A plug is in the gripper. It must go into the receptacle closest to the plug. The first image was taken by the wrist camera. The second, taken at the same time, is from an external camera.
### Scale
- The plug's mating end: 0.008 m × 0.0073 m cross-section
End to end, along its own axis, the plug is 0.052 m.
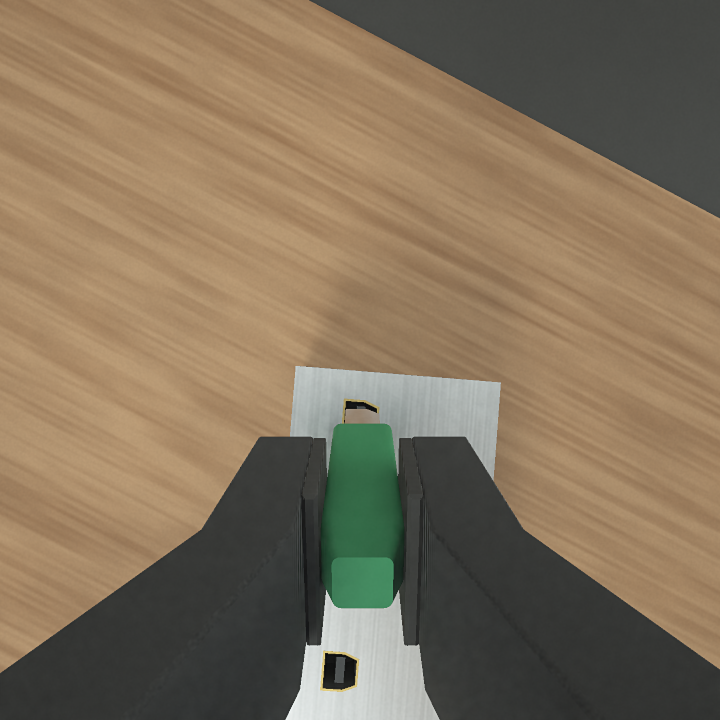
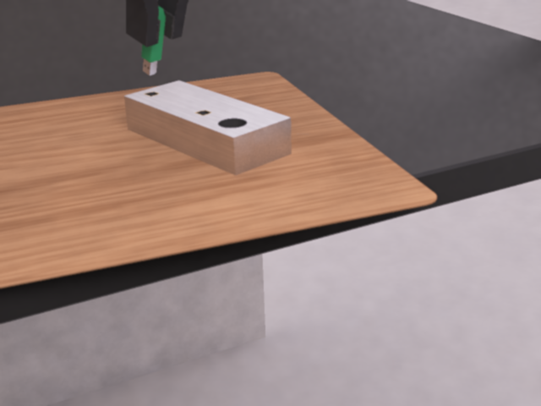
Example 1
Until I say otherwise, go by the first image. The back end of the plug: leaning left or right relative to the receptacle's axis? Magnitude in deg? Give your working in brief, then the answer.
Tip at [362, 425]
50 mm back along its center line: [362, 571]
If it were straight, that would be at [372, 464]
The difference has a component of 9.3 px left
At about 7.6 px/mm, that's 9.3 / 7.6 = 1.2 mm
Its back end leans asin(1.2 / 50) = 1° that way, so its tip points right
Final answer: Left, 1°
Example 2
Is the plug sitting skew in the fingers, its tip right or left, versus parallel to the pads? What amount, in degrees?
0°
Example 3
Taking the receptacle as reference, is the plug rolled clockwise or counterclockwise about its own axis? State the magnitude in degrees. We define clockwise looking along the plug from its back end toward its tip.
Counterclockwise, 5°
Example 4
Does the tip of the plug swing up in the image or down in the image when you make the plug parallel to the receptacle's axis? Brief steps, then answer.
Tip at [362, 425]
50 mm back along its center line: [362, 571]
If it were straight, that would be at [372, 464]
The difference has a component of 111.2 px down in the image
At about 7.64 px/mm, that's 111.2 / 7.64 = 14.6 mm
Its back end leans asin(14.6 / 50) = 17° that way, so its tip points up in the image
Final answer: Down
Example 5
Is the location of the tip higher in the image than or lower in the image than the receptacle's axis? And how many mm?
Higher, 0.2 mm
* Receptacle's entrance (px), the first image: [360, 419]
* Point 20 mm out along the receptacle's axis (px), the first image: [362, 427]
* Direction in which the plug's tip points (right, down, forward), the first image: [0.00, -0.27, 0.96]
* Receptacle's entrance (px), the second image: [152, 93]
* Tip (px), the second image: [149, 72]
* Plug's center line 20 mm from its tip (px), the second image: [152, 48]
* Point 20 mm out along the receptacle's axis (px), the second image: [149, 68]
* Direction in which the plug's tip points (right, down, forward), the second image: [-0.17, 0.77, 0.61]
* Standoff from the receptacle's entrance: 16.9 mm
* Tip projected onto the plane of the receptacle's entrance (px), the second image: [152, 93]
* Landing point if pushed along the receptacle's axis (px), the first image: [360, 418]
